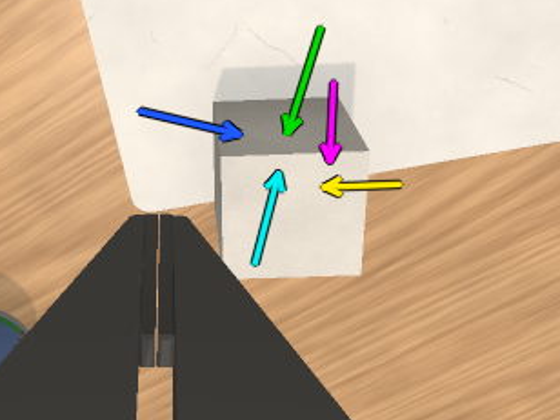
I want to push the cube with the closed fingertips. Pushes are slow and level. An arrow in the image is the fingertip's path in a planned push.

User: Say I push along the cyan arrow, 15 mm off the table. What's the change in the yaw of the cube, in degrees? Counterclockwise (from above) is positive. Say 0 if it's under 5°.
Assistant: 0
